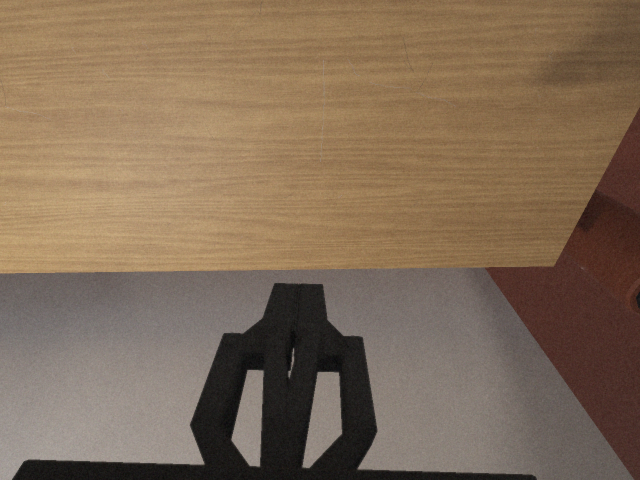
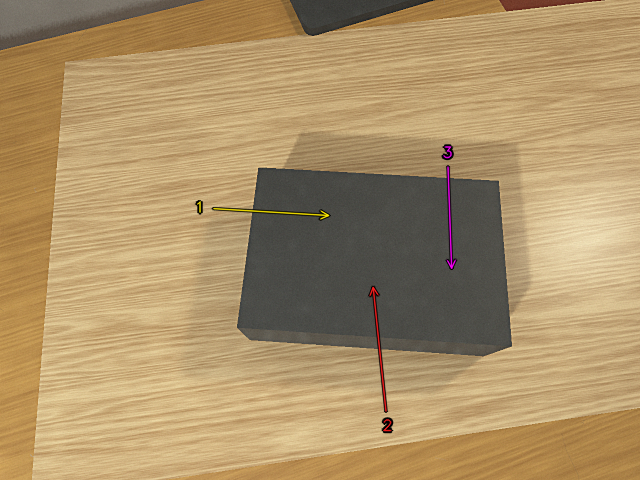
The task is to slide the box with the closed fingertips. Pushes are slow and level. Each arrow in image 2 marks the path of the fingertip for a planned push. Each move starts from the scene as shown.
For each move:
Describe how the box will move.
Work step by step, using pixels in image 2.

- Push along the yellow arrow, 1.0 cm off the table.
Center of mass: (371, 262)
Path: (213, 208) to (328, 215)
Looking along the push, its line passes 3.9 cm left of the center of mass.
Pushing on the left turns it clockwise.
Answer: It slides, and turns clockwise by about 25° (seen from above).

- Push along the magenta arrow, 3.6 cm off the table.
Center of mass: (371, 262)
Path: (447, 166) to (451, 268)
Looking along the push, its line passes 5.1 cm left of the center of mass.
Pushing on the left turns it clockwise.
Answer: It slides, and turns clockwise by about 35° (seen from above).
